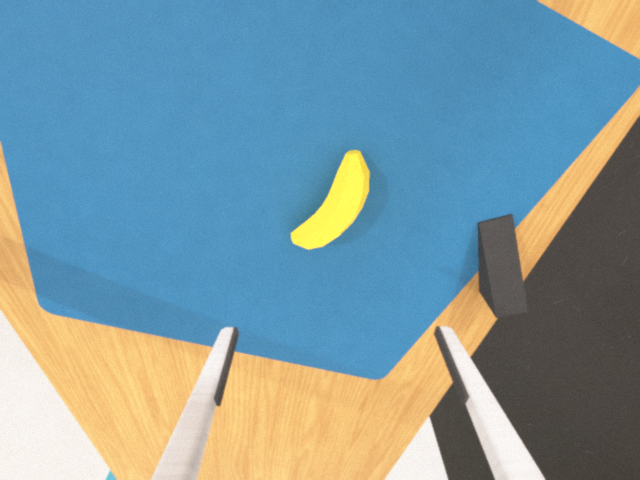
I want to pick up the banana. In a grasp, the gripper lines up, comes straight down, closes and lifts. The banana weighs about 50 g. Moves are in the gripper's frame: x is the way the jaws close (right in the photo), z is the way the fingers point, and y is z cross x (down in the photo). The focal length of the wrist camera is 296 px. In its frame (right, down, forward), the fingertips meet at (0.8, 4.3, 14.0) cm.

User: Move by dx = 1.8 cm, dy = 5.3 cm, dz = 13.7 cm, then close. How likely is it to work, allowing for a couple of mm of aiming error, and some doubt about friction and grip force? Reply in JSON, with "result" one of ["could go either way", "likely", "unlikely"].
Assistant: {"result": "unlikely"}

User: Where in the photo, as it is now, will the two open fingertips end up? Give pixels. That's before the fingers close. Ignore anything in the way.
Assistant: (296, 249) and (393, 249)

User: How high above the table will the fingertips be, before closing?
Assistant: 1.2 cm
